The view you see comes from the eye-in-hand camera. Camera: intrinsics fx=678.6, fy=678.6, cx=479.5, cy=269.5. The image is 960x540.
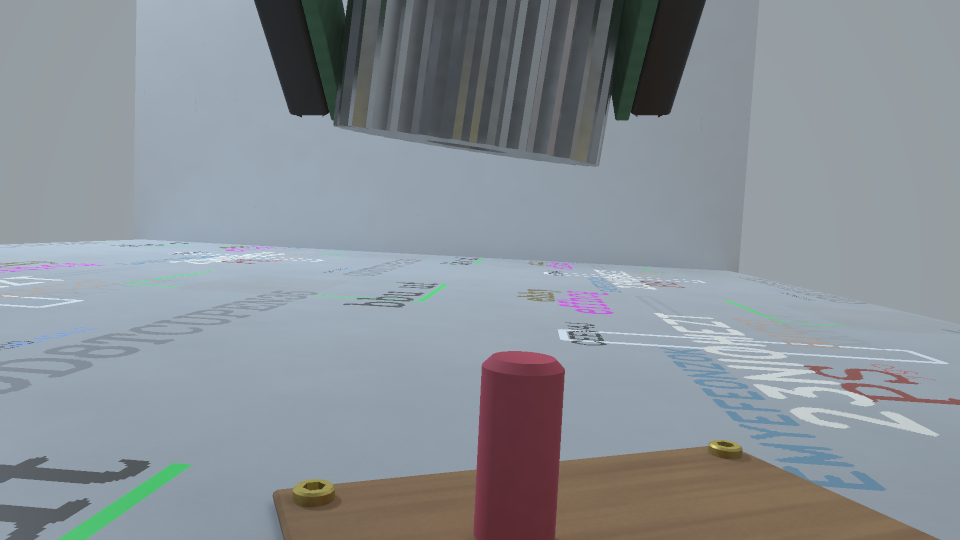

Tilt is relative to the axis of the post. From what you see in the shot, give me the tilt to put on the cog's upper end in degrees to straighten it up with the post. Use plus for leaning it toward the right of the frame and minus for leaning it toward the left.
-5.8°
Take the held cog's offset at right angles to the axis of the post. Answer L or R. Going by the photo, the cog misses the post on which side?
L
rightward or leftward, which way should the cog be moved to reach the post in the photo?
rightward
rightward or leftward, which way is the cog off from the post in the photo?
leftward
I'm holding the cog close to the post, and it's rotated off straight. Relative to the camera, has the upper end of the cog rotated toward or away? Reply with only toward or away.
toward
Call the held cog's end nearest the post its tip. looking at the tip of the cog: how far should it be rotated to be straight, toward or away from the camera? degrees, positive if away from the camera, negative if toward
-4.0°
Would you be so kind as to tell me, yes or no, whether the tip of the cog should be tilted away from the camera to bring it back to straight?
No
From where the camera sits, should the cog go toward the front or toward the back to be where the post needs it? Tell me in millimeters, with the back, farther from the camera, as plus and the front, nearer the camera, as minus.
-6 mm
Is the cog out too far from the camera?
Yes
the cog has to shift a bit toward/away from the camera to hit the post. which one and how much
toward, 6 mm
